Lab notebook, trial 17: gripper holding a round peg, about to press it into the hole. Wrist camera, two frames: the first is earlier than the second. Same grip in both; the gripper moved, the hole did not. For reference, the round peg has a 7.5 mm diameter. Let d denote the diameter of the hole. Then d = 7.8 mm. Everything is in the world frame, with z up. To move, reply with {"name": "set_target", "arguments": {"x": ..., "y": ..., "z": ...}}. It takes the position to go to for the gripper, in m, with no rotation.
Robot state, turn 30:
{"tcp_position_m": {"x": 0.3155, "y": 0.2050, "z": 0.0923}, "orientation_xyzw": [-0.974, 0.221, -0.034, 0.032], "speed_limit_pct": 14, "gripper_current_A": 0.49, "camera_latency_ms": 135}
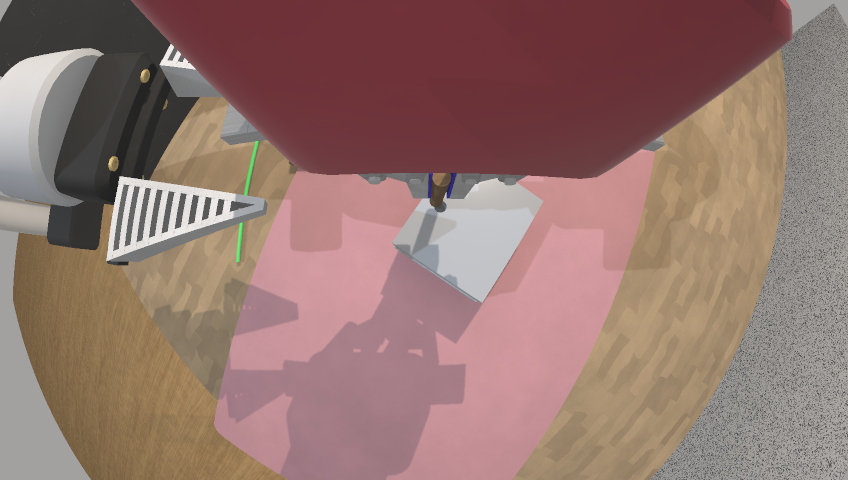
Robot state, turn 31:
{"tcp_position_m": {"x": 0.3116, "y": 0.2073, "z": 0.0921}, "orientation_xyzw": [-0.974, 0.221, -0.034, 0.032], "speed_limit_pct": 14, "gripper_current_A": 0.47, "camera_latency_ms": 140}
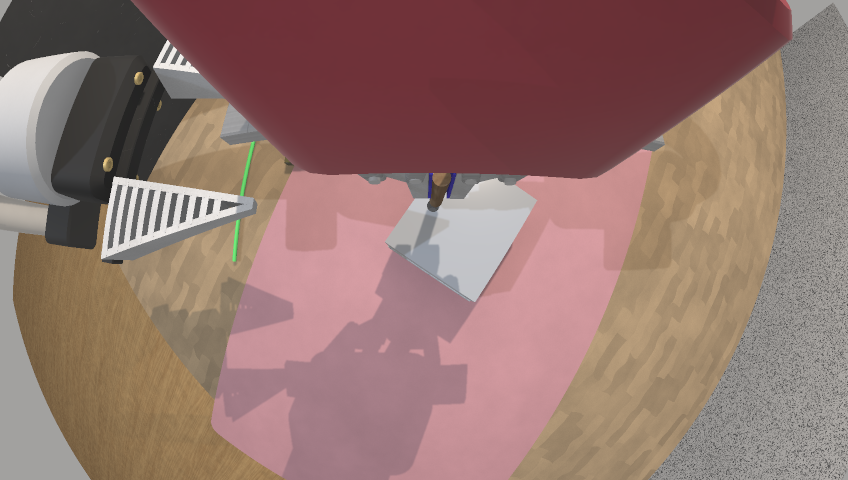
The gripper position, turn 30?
{"x": 0.3155, "y": 0.2050, "z": 0.0923}

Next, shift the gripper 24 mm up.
{"name": "set_target", "arguments": {"x": 0.3116, "y": 0.2073, "z": 0.1161}}
